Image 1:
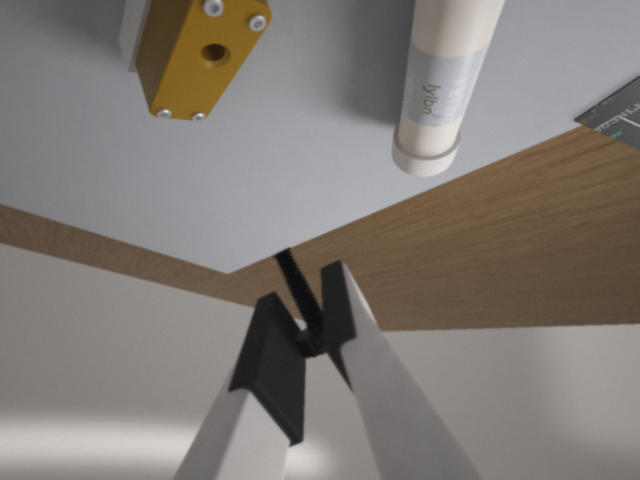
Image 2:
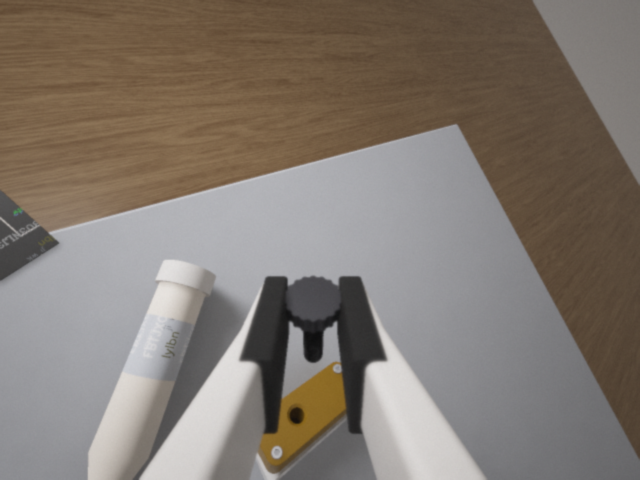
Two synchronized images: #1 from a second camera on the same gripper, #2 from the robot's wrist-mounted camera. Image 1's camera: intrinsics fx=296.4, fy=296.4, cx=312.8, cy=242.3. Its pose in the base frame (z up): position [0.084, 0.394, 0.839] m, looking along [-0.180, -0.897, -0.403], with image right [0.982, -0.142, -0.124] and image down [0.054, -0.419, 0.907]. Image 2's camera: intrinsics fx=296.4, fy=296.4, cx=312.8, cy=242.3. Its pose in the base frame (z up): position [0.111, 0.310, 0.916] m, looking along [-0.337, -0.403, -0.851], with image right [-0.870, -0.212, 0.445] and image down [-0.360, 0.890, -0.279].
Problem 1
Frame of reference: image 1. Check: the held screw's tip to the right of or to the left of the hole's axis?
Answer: right

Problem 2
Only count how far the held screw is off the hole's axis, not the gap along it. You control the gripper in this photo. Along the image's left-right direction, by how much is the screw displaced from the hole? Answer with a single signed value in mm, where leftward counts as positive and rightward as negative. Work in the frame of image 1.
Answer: -2 mm

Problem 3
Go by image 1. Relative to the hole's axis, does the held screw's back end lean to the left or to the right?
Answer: right

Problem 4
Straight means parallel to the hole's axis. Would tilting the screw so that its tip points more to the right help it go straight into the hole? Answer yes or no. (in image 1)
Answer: yes
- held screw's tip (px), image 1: (280, 251)
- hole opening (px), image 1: (214, 56)
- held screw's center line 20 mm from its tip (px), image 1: (306, 302)
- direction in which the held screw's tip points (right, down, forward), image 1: [-0.45, -0.89, 0.01]
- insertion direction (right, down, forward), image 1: [-0.30, -0.95, 0.05]
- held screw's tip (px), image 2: (313, 354)
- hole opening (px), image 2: (297, 414)
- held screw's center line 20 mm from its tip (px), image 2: (313, 325)
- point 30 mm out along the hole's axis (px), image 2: (303, 395)
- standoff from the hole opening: 75 mm
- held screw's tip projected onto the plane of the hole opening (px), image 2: (294, 414)
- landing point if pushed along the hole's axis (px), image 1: (218, 54)
